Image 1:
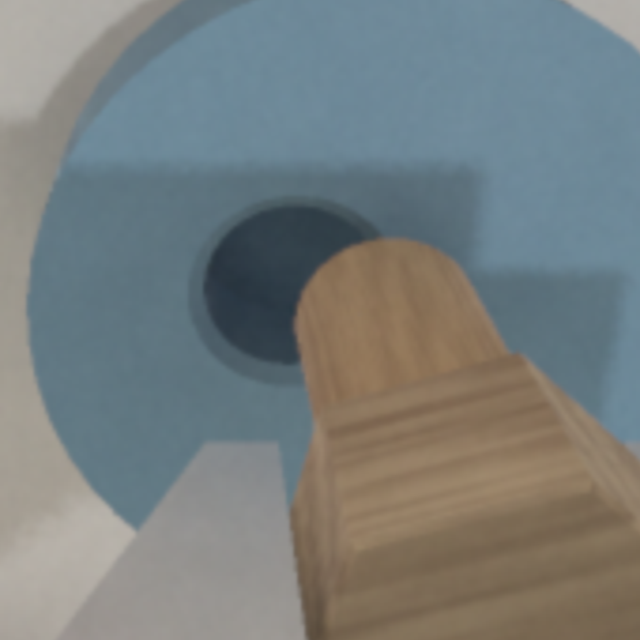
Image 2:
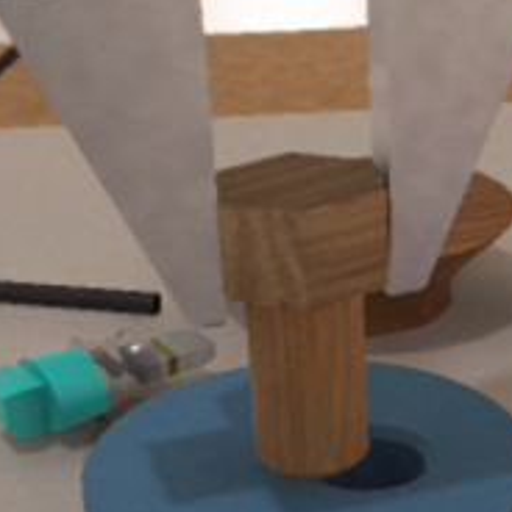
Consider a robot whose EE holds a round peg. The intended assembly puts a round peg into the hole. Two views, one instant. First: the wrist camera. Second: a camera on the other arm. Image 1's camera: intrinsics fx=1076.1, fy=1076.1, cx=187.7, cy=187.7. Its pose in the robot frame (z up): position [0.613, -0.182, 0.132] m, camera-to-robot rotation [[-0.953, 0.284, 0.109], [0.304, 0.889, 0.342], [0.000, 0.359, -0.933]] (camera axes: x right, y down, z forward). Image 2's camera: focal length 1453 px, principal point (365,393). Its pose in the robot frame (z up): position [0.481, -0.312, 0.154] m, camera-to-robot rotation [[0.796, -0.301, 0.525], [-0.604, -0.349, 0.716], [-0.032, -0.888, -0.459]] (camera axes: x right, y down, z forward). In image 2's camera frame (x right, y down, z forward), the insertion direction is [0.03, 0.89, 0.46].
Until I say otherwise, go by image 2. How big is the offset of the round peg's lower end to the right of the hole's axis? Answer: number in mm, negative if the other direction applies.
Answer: -10.2
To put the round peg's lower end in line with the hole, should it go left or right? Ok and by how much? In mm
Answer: 10.2 mm right
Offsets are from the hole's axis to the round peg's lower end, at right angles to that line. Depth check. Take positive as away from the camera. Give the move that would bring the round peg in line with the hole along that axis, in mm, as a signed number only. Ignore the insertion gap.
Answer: +1.4
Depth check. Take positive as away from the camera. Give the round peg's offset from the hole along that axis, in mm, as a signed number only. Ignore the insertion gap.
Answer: -1.4
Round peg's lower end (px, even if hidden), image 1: (383,313)
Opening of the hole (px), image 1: (293,294)
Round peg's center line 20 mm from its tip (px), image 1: (418,409)
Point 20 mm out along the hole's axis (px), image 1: (312,386)
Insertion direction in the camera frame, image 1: [0.00, -0.36, 0.93]
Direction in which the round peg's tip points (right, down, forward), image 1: [0.00, -0.36, 0.93]
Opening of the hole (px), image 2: (368,456)
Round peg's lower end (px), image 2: (312,456)
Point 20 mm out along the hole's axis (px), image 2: (365,359)
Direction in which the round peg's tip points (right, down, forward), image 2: [0.03, 0.89, 0.46]
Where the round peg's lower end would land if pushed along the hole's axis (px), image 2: (313,462)
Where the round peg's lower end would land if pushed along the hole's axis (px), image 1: (381,307)
